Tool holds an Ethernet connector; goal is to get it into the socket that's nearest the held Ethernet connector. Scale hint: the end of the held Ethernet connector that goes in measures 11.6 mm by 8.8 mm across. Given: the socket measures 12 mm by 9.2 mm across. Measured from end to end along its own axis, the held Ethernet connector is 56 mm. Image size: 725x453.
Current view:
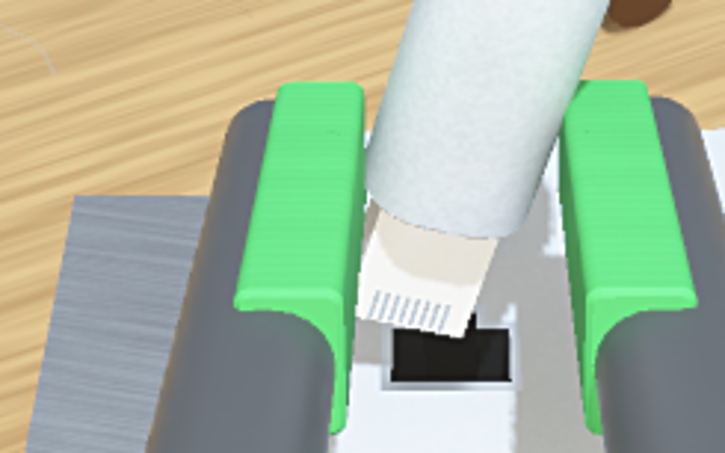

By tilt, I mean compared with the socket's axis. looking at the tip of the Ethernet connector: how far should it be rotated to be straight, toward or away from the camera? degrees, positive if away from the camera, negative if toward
+5°

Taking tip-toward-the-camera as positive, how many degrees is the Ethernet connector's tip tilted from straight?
5 degrees

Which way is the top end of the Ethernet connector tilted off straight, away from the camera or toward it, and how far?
Away from the camera, 5 degrees

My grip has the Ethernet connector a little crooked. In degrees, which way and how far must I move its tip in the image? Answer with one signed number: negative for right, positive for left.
-16°

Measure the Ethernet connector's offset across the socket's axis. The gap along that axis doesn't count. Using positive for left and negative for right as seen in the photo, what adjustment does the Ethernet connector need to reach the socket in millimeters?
-4.6 mm

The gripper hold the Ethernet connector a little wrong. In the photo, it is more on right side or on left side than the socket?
Left side

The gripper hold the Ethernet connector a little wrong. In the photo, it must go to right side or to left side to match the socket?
Right side
